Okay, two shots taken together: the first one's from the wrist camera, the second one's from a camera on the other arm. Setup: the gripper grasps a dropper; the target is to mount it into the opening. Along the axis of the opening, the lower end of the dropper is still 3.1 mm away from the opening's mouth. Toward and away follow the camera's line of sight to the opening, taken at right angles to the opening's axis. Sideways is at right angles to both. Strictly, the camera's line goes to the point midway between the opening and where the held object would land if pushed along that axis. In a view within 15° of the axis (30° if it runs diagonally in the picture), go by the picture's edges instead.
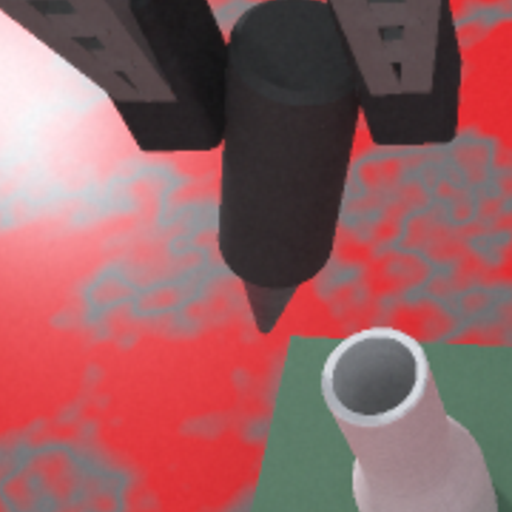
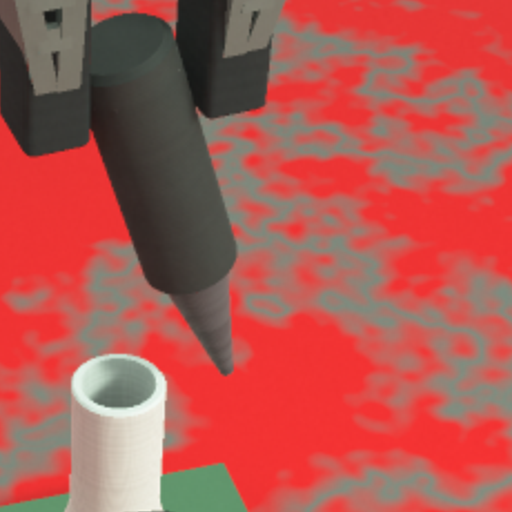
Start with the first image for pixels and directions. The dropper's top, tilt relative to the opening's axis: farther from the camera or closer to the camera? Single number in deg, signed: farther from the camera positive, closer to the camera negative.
-9

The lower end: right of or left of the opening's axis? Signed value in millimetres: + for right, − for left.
-10.3

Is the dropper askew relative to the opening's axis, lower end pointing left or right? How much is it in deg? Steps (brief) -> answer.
Lower end at (265, 326)
50 mm back along its center line: (290, 122)
If it were straight, that would be at (144, 113)
The difference has a component of 126.3 px right
At about 9.54 px/mm, that's 126.3 / 9.54 = 13.2 mm
Its top leans asin(13.2 / 50) = 15° that way, so its lower end points left
=> 15° left

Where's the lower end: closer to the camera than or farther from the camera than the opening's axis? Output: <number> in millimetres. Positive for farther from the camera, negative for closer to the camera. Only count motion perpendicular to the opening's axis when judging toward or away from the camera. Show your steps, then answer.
The first image: lower end at (265, 326), opening at (374, 375)
The second image: lower end at (226, 370), opening at (118, 383)
Let g be the gap along the axis, d the offset away from the first image's camera, and s the offset to the right in the first image
s ≈ -10.3 mm
In the first image it looks 12.5 mm out along the axis: 0.47 g + 0.88 d + 0.05 s = 12.5
In the second image it looks 2.4 mm out along the axis: 0.75 g - 0.41 d - 0.52 s = 2.4
Solving: g = 3.2 mm, d = 13.1 mm
=> +13.1

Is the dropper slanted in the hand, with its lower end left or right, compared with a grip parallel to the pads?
left
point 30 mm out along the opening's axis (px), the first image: (327, 267)
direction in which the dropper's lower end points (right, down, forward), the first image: [-0.26, 0.54, 0.80]
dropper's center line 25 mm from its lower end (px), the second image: (189, 257)
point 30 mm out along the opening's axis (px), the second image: (123, 226)
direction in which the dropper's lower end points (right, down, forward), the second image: [0.32, 0.59, 0.74]
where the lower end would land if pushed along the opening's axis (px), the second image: (225, 385)
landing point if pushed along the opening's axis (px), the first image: (270, 336)
